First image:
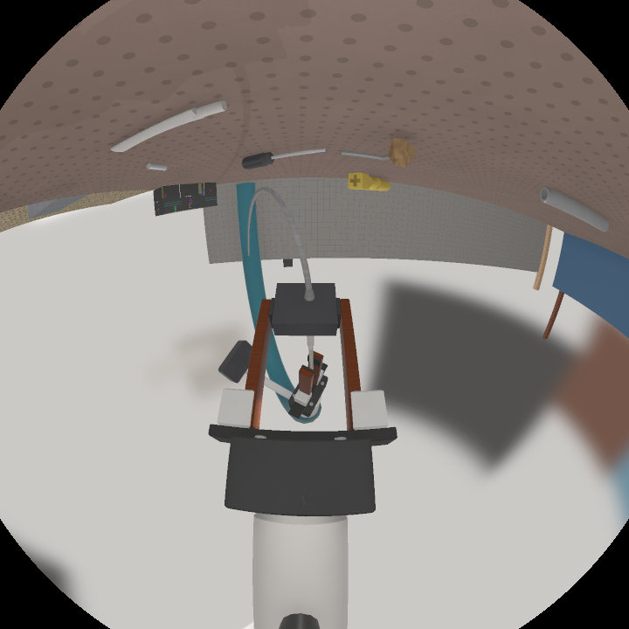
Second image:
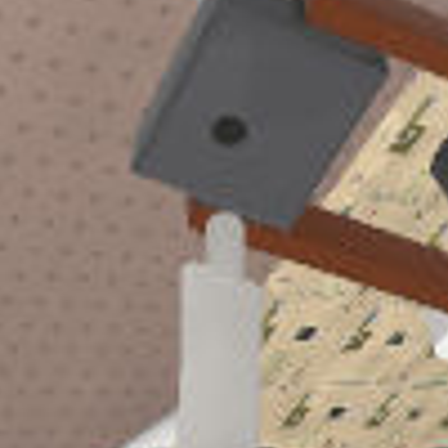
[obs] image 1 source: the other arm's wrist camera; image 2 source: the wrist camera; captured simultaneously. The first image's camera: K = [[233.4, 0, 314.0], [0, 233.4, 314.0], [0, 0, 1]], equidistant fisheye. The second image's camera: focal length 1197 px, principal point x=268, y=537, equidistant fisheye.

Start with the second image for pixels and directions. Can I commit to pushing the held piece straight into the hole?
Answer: Yes. It's lined up and straight, so guide it straight in.
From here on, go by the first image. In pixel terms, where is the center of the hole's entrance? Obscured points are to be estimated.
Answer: x=309, y=311
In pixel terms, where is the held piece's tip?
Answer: x=310, y=333
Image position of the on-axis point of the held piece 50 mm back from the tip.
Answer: x=311, y=360
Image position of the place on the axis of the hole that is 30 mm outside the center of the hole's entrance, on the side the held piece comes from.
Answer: x=310, y=333
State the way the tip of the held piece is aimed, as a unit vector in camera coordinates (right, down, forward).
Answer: [0.00, -0.60, -0.80]
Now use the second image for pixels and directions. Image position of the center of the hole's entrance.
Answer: x=229, y=131
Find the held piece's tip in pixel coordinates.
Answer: x=225, y=225
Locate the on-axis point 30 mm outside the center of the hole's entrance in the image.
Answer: x=224, y=226
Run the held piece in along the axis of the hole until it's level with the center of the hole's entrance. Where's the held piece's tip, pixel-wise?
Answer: x=229, y=131
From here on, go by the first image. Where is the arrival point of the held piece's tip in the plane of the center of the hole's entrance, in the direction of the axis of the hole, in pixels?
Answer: x=309, y=311
